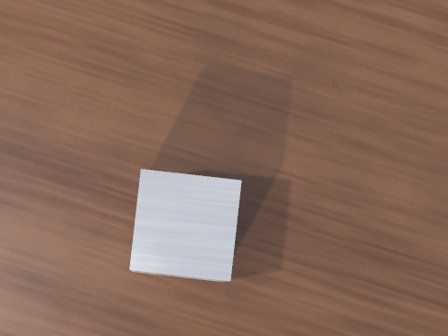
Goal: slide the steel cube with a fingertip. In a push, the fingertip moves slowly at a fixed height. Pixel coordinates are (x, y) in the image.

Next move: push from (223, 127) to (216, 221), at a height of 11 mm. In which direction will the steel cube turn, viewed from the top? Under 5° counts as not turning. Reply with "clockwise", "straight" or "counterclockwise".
clockwise
